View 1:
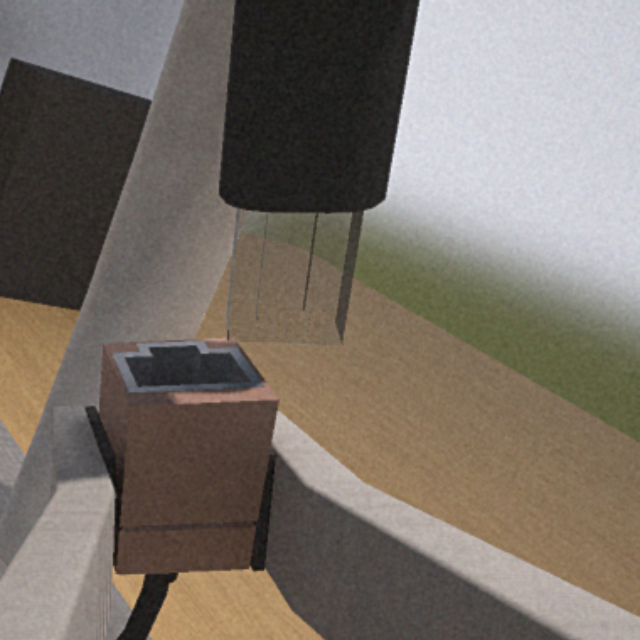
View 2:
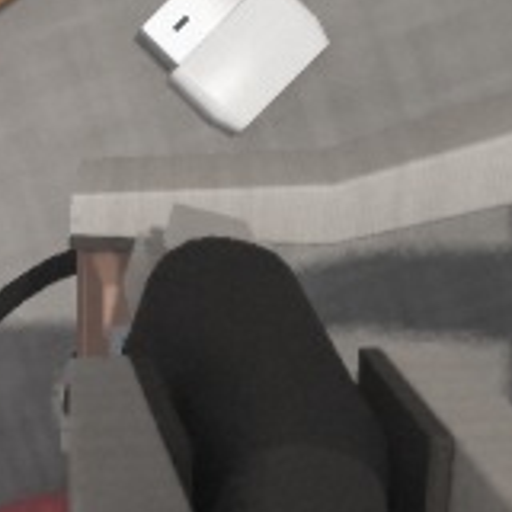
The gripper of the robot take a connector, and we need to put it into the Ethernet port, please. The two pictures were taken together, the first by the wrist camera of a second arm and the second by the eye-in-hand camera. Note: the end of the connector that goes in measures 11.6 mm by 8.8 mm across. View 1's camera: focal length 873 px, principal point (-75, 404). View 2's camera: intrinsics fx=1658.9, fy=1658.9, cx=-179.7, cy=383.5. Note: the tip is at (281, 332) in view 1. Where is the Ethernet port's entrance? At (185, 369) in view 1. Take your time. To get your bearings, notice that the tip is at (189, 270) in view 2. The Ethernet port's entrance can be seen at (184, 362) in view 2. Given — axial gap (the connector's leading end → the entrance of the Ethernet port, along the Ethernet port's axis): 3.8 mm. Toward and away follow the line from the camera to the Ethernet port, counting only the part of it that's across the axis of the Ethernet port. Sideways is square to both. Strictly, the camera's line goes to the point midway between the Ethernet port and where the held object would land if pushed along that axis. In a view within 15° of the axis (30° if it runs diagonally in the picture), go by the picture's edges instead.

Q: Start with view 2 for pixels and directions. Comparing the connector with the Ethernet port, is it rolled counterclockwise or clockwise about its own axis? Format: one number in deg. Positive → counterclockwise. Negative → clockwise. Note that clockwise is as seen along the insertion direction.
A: -17
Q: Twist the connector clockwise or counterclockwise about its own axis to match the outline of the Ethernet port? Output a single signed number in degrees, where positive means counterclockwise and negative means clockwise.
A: 17
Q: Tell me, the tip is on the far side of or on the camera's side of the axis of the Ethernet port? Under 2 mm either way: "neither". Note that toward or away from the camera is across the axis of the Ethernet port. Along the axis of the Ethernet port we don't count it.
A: Camera's side
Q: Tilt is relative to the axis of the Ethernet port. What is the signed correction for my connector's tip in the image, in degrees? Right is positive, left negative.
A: -3°
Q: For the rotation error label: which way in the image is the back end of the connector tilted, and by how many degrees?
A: Left, 3°
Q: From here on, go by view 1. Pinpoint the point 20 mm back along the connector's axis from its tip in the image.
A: (304, 148)
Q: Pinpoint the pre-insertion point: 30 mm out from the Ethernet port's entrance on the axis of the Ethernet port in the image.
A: (217, 92)
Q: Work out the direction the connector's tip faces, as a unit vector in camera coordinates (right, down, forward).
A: [0.06, 0.89, 0.45]
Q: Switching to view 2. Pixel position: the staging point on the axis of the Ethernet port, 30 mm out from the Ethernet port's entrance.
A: (250, 496)
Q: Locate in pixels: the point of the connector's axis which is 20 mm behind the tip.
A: (219, 349)
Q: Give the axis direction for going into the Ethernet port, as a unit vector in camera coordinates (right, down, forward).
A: [0.03, -0.36, 0.93]
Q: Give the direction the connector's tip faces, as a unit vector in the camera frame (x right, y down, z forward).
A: [0.09, -0.38, 0.92]
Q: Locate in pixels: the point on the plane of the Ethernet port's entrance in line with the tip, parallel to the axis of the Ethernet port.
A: (182, 258)
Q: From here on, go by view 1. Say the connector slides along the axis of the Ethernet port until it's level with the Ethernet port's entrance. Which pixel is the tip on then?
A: (276, 363)
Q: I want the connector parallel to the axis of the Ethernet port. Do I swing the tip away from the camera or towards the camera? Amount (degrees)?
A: 3° away
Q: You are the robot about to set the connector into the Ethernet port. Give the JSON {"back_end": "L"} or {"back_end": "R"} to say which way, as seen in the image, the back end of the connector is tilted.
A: {"back_end": "L"}
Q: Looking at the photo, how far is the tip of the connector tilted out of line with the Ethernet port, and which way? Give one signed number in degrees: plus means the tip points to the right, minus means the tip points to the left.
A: 2°
